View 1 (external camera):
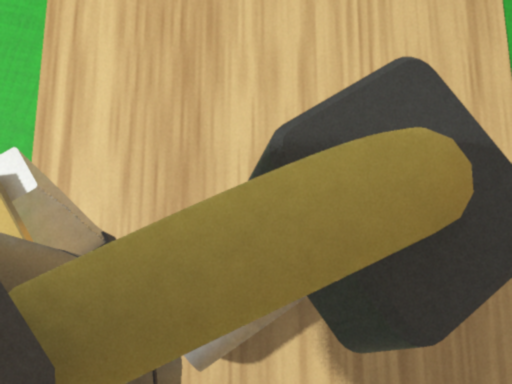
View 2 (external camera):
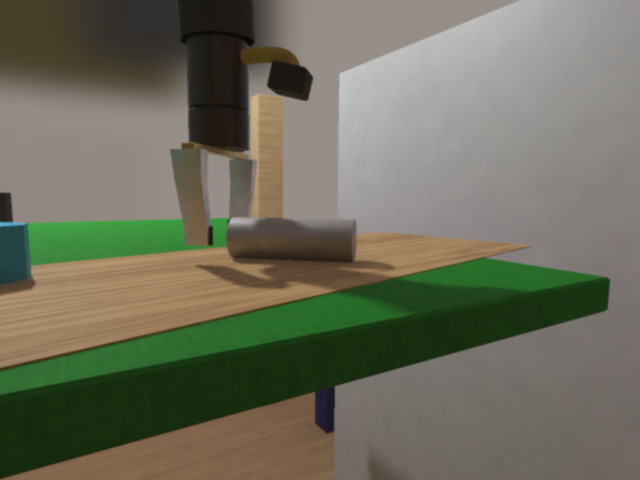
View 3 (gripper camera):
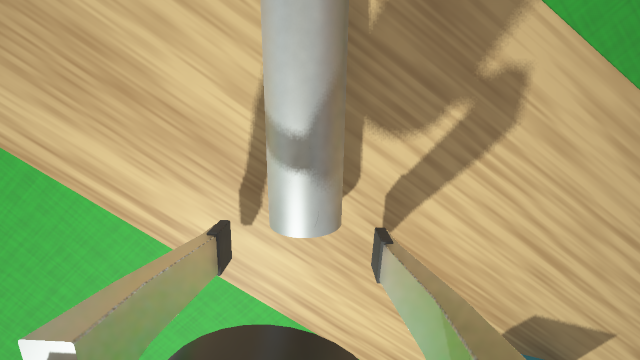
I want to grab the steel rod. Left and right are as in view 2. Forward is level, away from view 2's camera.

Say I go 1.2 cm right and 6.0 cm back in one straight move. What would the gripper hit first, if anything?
The steel rod
